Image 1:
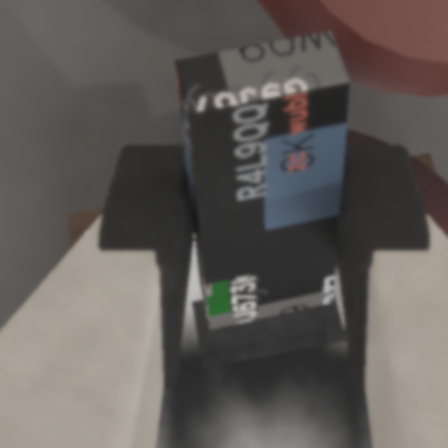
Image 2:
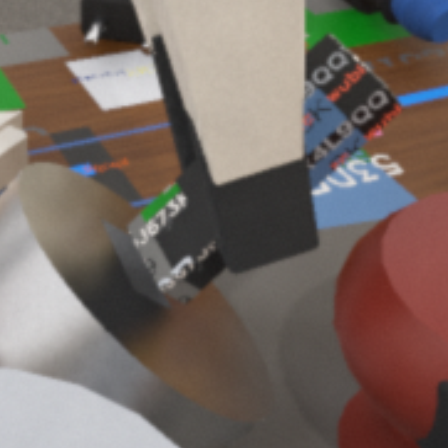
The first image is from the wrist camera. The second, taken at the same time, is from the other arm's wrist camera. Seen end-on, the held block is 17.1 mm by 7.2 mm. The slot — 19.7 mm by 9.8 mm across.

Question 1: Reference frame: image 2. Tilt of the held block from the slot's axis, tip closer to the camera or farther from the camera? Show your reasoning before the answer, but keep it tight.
If it were straight, the held block would be seen about 73° from end-on
It's seen about 74° from end-on
Its back end leans 74 - 73 = 1° farther from the camera, so its tip points closer to the camera
Final answer: closer
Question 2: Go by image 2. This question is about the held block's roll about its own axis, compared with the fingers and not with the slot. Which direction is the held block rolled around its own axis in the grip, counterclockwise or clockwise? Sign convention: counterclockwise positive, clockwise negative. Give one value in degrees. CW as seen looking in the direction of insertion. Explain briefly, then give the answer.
Across its tip, its midline runs from (138, 235) to (172, 298)
Square in the fingers, that would run from (145, 240) to (164, 293)
So it's rolled about 13° counterclockwise
Final answer: +13
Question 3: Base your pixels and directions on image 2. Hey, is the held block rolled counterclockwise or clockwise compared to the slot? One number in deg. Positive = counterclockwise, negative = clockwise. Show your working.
Across its tip, its midline runs from (138, 235) to (172, 298)
Matched to the slot, that would run from (139, 236) to (171, 297)
So it's rolled about 2° counterclockwise
Final answer: +2
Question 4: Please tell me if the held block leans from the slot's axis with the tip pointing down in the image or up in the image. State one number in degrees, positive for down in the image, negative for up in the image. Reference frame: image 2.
-1
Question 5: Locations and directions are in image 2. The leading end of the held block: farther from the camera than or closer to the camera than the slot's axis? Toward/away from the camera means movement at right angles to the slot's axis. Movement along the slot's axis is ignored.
farther
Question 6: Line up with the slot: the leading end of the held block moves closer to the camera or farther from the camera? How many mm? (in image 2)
2.0 mm closer
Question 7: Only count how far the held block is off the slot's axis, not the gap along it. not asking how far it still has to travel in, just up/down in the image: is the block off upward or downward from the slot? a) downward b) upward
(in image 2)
a
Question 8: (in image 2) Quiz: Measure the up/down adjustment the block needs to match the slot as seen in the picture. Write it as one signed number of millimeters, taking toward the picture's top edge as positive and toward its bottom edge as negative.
+2.7 mm
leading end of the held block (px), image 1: (265, 293)
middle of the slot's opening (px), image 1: (268, 320)
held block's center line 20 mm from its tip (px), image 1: (264, 215)
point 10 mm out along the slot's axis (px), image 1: (268, 287)
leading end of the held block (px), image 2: (154, 265)
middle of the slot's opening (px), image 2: (135, 263)
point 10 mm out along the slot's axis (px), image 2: (174, 224)
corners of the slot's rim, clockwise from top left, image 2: (100, 218), (136, 239), (172, 310), (134, 290)
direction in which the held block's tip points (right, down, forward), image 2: [-0.69, 0.66, 0.29]
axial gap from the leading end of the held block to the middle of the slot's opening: 1.5 mm
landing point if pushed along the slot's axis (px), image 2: (148, 271)
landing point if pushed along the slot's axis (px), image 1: (265, 298)
